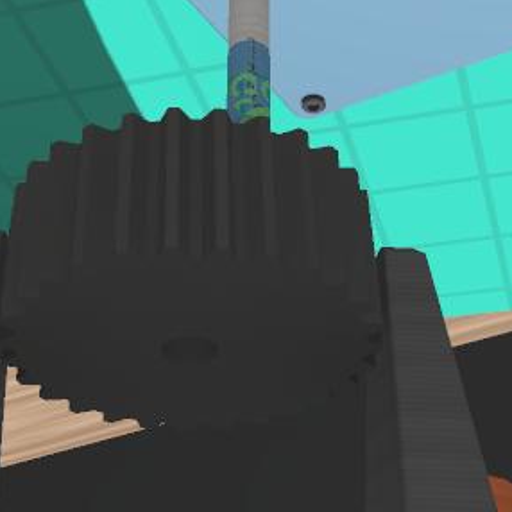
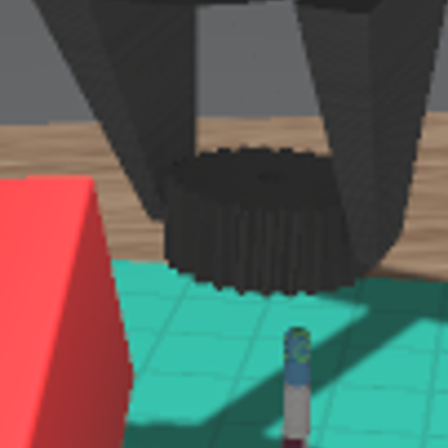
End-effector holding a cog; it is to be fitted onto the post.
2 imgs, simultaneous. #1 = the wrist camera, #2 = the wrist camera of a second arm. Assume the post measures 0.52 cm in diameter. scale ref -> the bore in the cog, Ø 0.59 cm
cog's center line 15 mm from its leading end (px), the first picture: (190, 344)
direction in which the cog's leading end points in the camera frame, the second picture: [-0.10, 0.93, 0.37]
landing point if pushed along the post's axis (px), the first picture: (195, 121)
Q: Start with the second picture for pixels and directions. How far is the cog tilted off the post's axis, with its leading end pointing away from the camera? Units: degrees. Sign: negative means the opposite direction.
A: 0
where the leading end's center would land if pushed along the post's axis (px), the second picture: (268, 324)
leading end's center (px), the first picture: (190, 218)
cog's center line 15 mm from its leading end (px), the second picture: (273, 180)
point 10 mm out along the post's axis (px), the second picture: (298, 280)
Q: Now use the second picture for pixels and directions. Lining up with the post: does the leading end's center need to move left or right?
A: right
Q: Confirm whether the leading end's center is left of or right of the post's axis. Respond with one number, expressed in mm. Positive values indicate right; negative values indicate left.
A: -5.6
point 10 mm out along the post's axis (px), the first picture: (247, 195)
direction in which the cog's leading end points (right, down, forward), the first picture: [0.00, -0.75, 0.66]
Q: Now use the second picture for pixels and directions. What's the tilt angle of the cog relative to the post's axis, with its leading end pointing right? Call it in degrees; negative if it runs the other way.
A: -3
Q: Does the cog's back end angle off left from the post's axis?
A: no
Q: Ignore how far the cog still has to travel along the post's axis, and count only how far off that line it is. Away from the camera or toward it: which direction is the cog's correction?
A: Toward the camera.
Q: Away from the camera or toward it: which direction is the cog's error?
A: Away from the camera.
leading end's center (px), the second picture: (268, 258)
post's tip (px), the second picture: (297, 330)
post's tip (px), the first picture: (248, 122)
